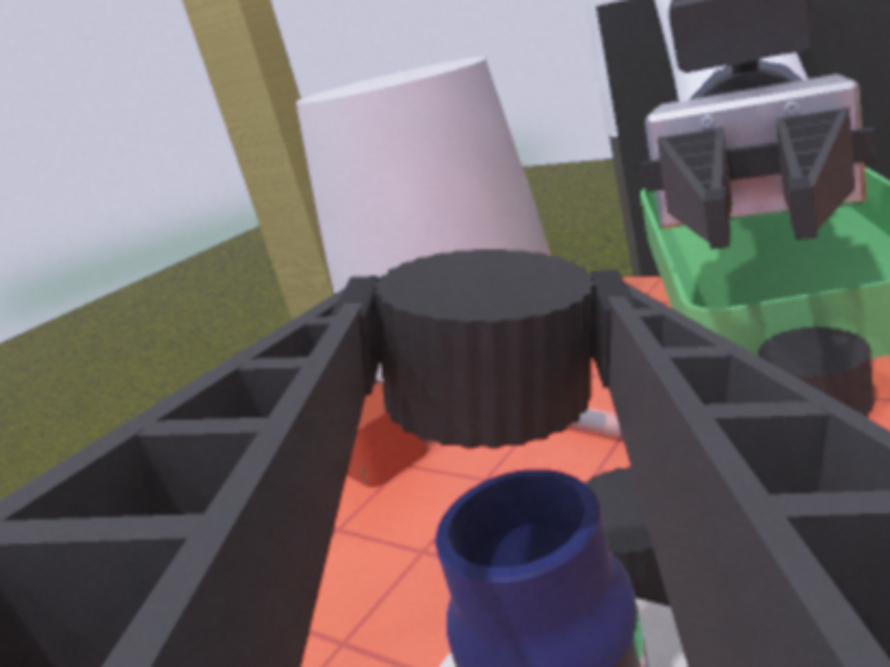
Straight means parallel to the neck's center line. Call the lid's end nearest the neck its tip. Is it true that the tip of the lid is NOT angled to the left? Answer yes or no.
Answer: no

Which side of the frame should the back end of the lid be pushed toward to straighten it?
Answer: Left

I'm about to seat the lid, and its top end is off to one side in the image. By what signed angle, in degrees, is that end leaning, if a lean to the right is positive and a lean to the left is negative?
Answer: 11.7°

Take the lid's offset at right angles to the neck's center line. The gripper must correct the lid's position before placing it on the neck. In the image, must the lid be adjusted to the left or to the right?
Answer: To the left

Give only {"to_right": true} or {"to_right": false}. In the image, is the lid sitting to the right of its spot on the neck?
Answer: {"to_right": true}

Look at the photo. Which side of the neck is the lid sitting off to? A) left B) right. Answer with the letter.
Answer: B

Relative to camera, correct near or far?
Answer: Near

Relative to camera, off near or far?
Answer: Far

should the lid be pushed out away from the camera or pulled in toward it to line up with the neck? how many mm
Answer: pulled in toward the camera, 3.5 mm
